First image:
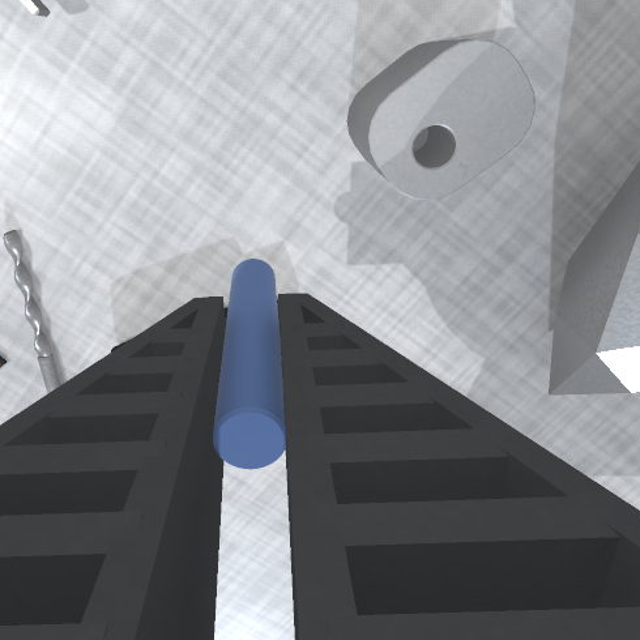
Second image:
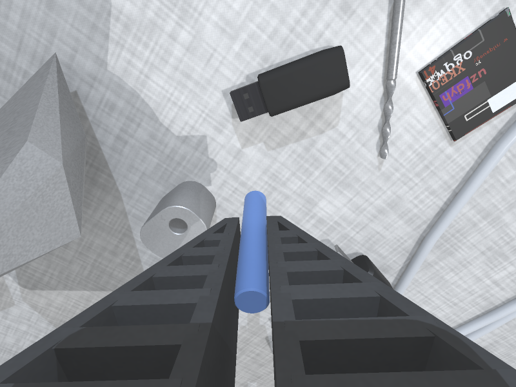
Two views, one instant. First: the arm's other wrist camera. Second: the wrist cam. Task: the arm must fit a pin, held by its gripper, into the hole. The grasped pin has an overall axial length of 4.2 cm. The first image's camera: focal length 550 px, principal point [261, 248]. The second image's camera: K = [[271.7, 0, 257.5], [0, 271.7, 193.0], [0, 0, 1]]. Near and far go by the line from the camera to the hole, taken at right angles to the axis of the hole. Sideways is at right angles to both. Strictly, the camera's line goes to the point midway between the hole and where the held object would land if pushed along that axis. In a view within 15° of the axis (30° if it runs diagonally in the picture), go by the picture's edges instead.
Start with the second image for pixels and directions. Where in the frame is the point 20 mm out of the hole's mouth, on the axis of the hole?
[161, 259]
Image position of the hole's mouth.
[177, 226]
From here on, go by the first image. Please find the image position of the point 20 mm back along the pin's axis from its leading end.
[252, 333]
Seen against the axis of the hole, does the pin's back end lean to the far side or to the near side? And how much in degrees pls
1 degree to the near side
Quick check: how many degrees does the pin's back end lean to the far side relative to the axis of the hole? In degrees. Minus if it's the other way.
-1
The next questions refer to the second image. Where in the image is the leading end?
[255, 199]
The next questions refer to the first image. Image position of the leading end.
[253, 278]
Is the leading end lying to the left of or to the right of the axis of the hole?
Left
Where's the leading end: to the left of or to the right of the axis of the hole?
Left
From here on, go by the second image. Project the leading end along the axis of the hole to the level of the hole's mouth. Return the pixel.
[256, 183]
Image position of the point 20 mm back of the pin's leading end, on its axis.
[254, 235]
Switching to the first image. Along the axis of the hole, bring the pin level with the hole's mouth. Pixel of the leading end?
[253, 253]
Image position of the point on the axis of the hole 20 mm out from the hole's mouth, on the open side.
[477, 169]
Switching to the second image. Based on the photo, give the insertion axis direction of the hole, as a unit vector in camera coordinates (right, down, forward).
[0.02, -0.47, 0.88]
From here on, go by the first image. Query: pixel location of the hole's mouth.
[434, 147]
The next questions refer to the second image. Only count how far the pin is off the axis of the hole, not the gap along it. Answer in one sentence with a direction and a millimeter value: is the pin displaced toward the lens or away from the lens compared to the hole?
It is displaced 30 mm toward the lens.
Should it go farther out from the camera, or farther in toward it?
Farther out from the camera, 30 mm.
